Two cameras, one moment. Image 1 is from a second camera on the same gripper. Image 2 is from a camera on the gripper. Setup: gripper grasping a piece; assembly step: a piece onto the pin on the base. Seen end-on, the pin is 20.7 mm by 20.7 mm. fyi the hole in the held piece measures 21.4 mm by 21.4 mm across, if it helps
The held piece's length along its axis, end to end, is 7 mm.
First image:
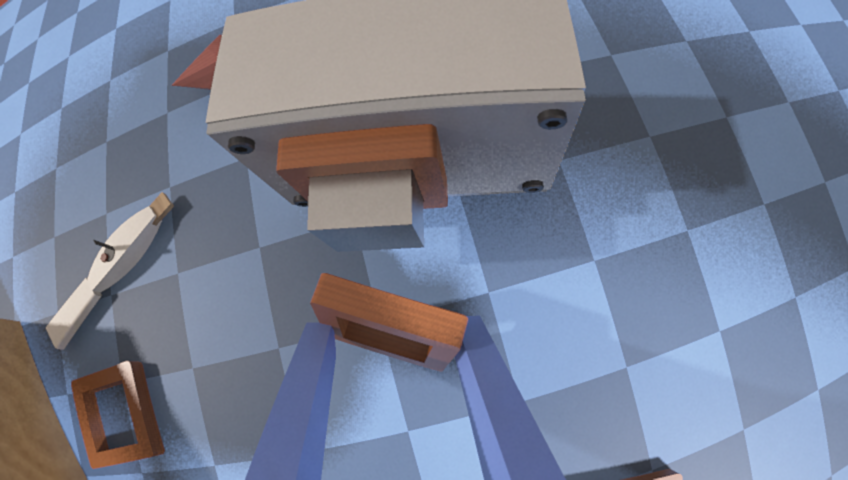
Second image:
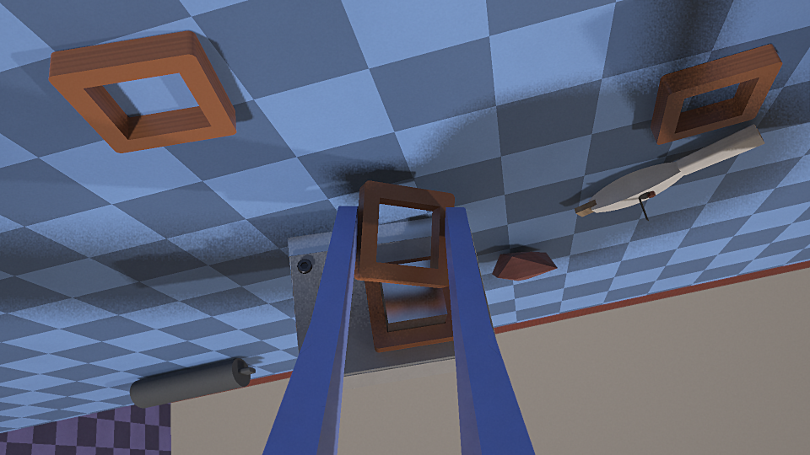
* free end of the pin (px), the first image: (370, 239)
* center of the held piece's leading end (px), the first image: (392, 314)
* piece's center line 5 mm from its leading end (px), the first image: (386, 334)
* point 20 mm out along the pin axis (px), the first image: (370, 334)
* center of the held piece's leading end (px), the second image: (401, 237)
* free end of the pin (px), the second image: (412, 290)
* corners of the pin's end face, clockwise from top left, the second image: (379, 267), (436, 258), (447, 314), (388, 323)
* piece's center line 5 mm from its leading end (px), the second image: (407, 234)
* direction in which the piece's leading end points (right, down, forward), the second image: [-0.34, 0.21, 0.92]
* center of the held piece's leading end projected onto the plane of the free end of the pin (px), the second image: (400, 253)
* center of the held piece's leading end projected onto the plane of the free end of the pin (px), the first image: (391, 252)

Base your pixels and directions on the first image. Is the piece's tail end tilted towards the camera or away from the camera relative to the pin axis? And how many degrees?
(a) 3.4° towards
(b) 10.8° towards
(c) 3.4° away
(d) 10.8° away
b

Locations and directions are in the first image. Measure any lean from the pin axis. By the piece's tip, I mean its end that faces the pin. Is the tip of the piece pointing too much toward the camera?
No

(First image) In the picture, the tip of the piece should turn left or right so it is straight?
left

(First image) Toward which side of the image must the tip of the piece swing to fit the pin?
Left

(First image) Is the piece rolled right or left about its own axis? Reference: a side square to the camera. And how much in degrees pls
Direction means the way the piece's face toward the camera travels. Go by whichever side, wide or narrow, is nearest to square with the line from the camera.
3.3° left

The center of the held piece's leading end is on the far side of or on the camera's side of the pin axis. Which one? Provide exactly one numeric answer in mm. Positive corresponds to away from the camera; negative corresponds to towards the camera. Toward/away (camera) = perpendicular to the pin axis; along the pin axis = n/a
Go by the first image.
13.6

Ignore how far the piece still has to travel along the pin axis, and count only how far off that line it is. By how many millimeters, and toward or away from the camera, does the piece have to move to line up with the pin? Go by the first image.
13.6 mm toward the camera.

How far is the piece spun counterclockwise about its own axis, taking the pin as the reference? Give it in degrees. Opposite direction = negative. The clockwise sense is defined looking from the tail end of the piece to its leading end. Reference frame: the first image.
-10.1

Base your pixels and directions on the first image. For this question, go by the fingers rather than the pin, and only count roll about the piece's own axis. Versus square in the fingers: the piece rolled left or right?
right

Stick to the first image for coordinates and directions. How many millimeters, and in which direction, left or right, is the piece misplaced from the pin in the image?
4.8 mm, right

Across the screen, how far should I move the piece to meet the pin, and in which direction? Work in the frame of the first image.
4.8 mm to the left
